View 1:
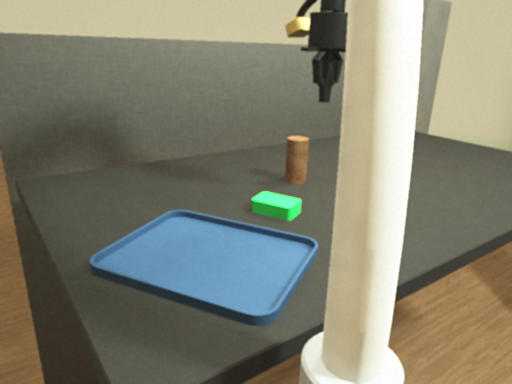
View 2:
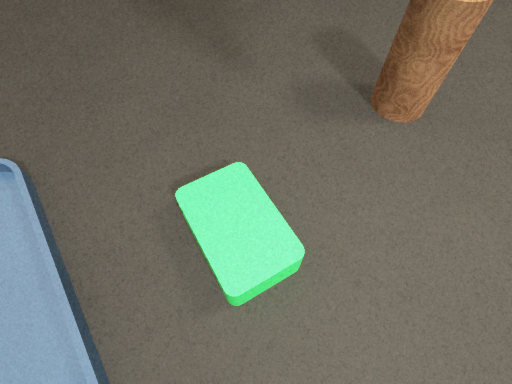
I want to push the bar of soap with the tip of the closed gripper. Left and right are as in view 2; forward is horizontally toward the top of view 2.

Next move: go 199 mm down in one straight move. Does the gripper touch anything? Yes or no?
Yes
